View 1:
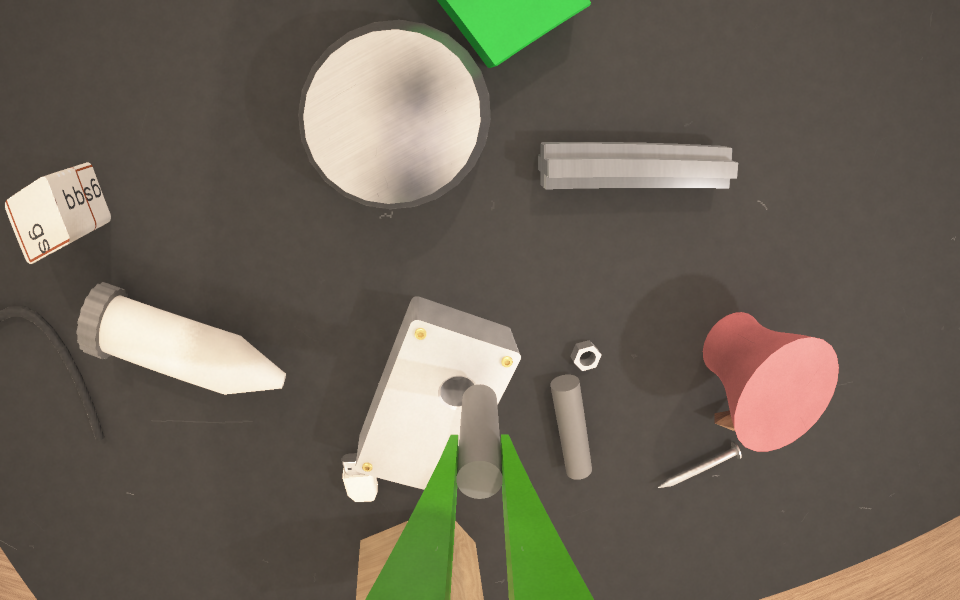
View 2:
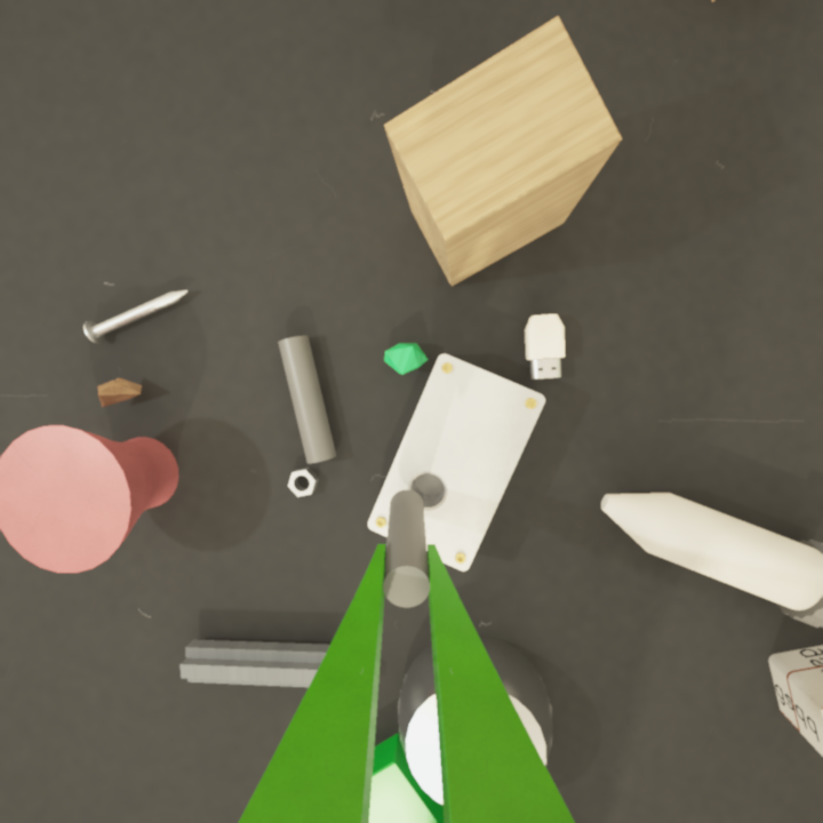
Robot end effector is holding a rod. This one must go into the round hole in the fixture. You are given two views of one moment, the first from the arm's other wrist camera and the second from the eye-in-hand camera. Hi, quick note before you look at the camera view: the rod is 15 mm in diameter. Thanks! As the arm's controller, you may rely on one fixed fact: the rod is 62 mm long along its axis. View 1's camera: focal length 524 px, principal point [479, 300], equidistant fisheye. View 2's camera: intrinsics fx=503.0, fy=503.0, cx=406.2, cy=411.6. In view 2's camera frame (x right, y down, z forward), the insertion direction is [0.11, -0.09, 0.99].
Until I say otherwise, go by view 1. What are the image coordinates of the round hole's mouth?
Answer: [458, 393]
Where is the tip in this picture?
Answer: [479, 400]
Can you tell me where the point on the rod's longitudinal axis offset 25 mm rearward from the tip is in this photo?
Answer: [479, 427]
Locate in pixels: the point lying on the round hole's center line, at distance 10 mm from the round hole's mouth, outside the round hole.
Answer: [460, 405]
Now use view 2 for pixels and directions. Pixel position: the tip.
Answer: [406, 505]
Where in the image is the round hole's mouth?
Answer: [427, 491]
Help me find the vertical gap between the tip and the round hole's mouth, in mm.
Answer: 12
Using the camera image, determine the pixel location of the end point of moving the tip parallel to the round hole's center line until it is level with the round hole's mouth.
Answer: [409, 498]
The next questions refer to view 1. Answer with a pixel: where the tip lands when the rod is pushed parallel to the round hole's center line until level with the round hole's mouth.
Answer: [476, 385]
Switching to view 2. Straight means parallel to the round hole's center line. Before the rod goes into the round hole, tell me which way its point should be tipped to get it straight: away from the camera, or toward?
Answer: Away
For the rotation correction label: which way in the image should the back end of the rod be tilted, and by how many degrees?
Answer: Left, 9°
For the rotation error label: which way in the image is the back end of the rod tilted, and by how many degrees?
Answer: Right, 9°
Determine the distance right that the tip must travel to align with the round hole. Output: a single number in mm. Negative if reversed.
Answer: 7
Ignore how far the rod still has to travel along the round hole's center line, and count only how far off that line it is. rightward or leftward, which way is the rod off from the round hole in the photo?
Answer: leftward
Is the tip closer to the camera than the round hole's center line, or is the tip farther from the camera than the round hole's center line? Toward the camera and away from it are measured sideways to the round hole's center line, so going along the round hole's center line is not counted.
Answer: farther
